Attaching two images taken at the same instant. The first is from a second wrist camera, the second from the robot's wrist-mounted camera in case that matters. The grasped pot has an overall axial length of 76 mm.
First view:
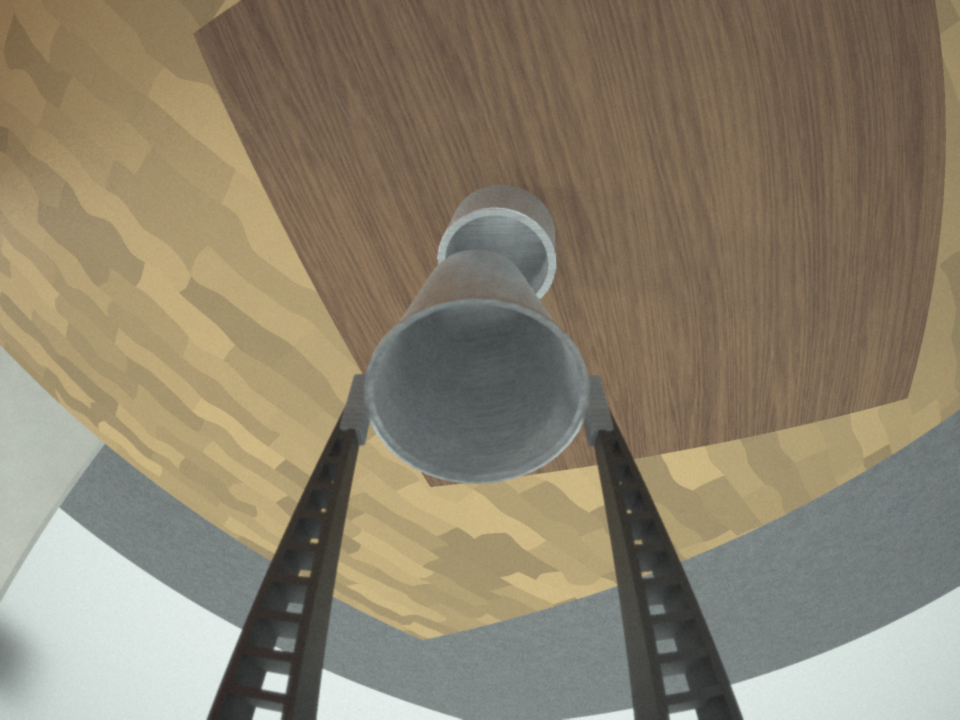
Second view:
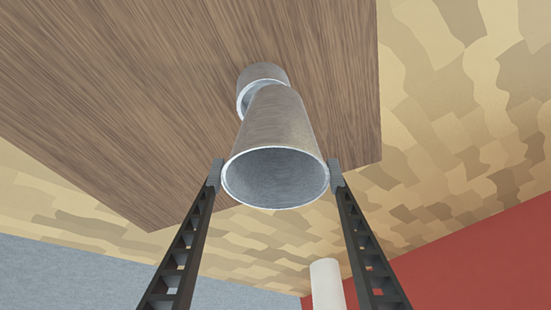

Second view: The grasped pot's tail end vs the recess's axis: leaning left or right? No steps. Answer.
Left

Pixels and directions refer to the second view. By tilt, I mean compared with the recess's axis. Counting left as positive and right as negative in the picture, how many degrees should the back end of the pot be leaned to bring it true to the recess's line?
-8°

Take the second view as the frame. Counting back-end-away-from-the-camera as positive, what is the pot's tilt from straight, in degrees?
4 degrees

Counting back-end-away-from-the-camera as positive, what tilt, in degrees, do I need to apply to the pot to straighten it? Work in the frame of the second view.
-4 degrees

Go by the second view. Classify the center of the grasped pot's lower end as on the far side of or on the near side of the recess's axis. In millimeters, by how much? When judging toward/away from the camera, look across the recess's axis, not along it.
Near side, 7.9 mm

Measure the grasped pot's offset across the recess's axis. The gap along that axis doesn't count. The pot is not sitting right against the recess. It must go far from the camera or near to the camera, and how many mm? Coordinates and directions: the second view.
Far from the camera, by 7.9 mm.
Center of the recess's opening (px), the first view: [496, 264]
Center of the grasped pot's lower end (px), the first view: [476, 298]
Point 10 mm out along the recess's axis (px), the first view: [494, 273]
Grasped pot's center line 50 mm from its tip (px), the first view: [476, 358]
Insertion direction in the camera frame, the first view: [0.12, -0.61, 0.78]
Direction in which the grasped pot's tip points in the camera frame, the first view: [0.00, -0.53, 0.85]
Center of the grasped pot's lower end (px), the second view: [276, 107]
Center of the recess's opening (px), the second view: [266, 107]
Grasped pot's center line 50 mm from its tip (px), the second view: [275, 151]
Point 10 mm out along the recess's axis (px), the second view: [267, 113]
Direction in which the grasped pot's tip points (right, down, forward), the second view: [0.01, -0.75, 0.66]
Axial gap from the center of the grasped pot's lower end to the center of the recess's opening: 16.5 mm
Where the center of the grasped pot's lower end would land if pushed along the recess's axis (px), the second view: [273, 97]
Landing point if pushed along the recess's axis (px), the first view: [480, 281]

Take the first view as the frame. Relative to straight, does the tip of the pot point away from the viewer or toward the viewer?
away
